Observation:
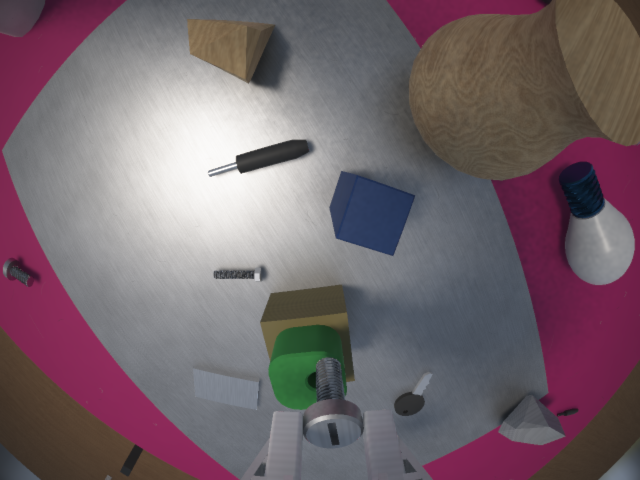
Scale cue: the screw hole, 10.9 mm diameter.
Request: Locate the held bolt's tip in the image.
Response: [328, 366]
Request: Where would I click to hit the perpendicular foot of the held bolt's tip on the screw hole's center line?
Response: [319, 395]
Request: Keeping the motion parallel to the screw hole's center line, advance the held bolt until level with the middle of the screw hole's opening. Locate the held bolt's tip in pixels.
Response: [327, 353]
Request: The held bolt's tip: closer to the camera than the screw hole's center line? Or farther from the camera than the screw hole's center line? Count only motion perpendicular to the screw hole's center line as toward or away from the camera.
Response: Closer
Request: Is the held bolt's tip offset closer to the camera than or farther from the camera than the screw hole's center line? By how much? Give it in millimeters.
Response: 15.8 mm closer
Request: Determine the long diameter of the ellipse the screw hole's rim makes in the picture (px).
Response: 25
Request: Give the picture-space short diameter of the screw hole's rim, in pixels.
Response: 18
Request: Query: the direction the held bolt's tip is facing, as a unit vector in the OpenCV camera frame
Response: [-0.03, -0.31, 0.95]
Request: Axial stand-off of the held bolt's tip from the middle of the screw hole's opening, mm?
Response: 8.7 mm
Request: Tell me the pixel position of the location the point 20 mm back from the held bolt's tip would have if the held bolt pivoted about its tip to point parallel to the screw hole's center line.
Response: [329, 400]
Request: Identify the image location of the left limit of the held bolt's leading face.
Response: [315, 366]
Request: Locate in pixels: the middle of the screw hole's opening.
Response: [319, 382]
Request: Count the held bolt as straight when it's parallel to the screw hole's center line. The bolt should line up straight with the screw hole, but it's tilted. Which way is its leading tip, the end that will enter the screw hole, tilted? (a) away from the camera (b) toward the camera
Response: b
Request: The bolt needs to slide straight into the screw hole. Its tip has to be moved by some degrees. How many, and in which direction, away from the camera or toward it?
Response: 4.7 degrees, away from the camera.
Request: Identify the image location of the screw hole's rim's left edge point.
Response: [307, 382]
